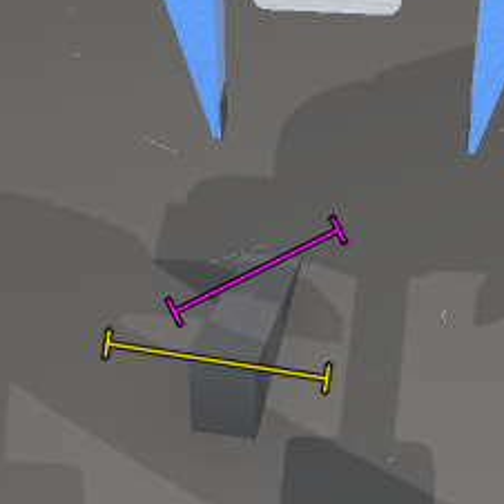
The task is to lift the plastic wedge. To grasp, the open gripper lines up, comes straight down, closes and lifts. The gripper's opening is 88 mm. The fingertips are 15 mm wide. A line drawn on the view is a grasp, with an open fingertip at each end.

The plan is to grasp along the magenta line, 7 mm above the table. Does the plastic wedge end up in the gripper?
No
